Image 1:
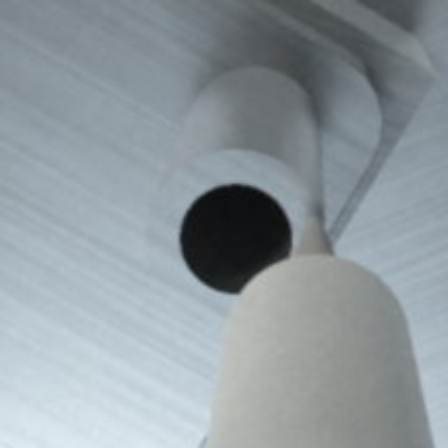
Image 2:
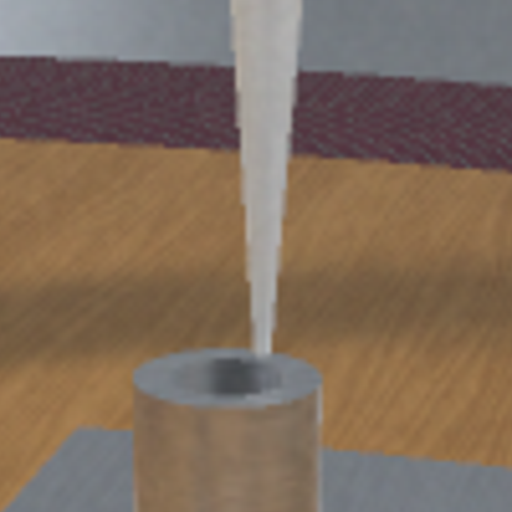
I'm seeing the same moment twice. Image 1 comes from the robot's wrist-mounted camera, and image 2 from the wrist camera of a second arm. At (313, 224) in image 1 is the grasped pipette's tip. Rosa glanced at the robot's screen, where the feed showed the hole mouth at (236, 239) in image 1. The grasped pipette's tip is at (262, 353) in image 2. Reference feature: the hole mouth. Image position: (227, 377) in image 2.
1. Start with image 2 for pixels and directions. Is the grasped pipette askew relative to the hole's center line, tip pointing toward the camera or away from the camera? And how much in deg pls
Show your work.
If it were straight, the grasped pipette would be seen about 72° from end-on
It's seen about 72° from end-on
Its back end leans 72 - 72 = 0°
=> 0 deg

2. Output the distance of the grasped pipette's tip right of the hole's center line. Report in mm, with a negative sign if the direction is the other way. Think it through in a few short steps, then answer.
Tip at (262, 353), hole at (227, 377)
Gap along the axis ≈ 0.2 mm
Pushed straight in, it lands at (262, 354)
Its miss has a component of 34.7 px right
Scale that way ≈ 9.46 px/mm
Offset = 34.7 / 9.46 = 3.7 mm
=> 3.7

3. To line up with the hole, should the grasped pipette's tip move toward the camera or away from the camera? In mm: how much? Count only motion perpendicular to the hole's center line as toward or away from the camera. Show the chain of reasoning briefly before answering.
Image 2: tip at (262, 353), hole at (227, 377)
Image 1: tip at (313, 224), hole at (236, 239)
Let g be the gap along the axis, d the offset away from image 2's camera, and s the offset to the right in image 2
s ≈ 3.7 mm
In image 2 it looks 2.6 mm out along the axis: 0.95 g + 0.32 d = 2.6
In image 1 it looks -3.0 mm out along the axis: 0.21 g - 0.71 d + 0.67 s = -3.0
Solving: g = 0.1 mm, d = 7.8 mm
=> 7.8 mm toward
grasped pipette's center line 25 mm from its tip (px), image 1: (315, 276)
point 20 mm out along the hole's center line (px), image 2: (228, 195)
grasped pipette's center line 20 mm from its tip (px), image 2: (264, 175)
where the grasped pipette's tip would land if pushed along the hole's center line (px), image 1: (313, 223)

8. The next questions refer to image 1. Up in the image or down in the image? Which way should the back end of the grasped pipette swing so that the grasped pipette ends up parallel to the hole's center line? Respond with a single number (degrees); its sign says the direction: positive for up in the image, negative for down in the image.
0

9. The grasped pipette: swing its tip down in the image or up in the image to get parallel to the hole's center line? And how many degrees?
0 deg

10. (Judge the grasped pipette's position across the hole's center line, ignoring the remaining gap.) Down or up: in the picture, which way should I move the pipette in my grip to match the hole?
down
